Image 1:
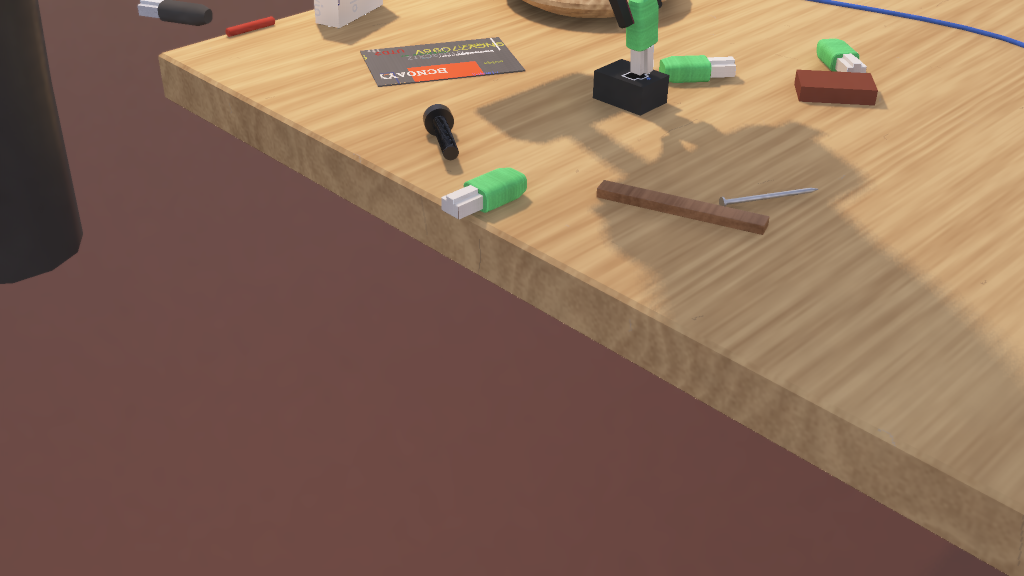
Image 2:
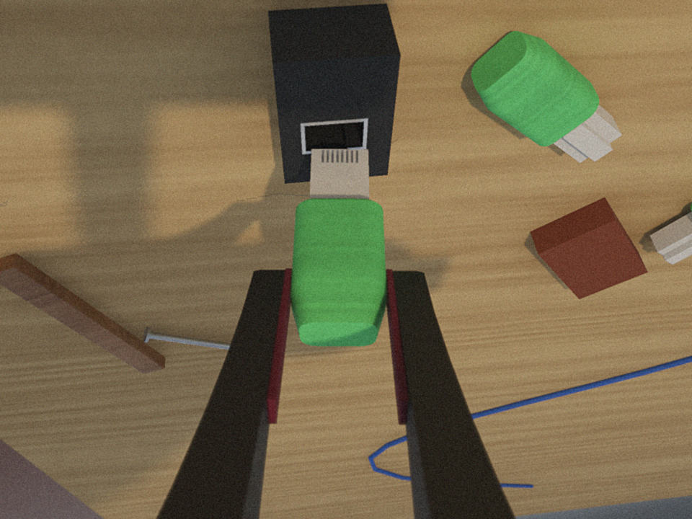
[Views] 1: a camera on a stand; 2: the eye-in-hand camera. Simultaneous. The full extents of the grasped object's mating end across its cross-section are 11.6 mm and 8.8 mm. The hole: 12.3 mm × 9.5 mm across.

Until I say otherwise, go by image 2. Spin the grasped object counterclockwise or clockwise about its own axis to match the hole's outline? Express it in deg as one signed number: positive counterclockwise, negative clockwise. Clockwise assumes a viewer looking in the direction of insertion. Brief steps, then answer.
Across its leading end, its midline runs from (312, 159) to (367, 159)
Matched to the hole, that would run from (312, 159) to (367, 159)
So it's rolled about 0°
Answer: 0
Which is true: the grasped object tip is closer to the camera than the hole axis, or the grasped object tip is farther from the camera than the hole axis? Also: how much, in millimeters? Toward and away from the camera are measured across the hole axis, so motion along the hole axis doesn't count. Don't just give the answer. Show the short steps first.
Image 2: leading end at (339, 159), hole at (334, 136)
Image 1: leading end at (641, 69), hole at (635, 74)
Let g be the gap along the axis, d the offset away from image 2's camera, and s the offset to the right in image 2
s ≈ 0.4 mm
In image 2 it looks 4.8 mm out along the axis: 0.7 g + 0.71 d = 4.8
In image 1 it looks 2.7 mm out along the axis: 0.93 g - 0.19 d + 0.33 s = 2.7
Solving: g = 3.4 mm, d = 3.4 mm
Answer: farther, 3.4 mm
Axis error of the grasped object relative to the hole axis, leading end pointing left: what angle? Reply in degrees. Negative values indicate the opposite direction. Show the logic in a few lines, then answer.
Leading end at (339, 159)
30 mm back along its center line: (338, 280)
If it were straight, that would be at (358, 279)
The difference has a component of 20.1 px left
At about 5.44 px/mm, that's 20.1 / 5.44 = 3.7 mm
Its back end leans asin(3.7 / 30) = 7° that way, so its leading end points right
Answer: -7
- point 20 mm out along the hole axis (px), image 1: (638, 38)
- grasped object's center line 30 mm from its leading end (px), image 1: (642, 17)
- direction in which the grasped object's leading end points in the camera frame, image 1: [0.07, 0.78, 0.62]
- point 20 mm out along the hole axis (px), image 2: (346, 211)
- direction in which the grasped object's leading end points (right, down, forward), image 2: [0.01, -0.84, 0.55]
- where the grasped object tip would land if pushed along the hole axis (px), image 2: (338, 147)
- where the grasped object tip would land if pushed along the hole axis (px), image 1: (641, 75)
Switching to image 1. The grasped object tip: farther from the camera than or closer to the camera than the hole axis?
closer
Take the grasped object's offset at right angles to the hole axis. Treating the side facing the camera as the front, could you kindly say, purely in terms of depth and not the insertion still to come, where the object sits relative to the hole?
In front of it
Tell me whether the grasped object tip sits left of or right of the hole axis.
right
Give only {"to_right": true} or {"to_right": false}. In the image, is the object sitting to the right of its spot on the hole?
{"to_right": true}
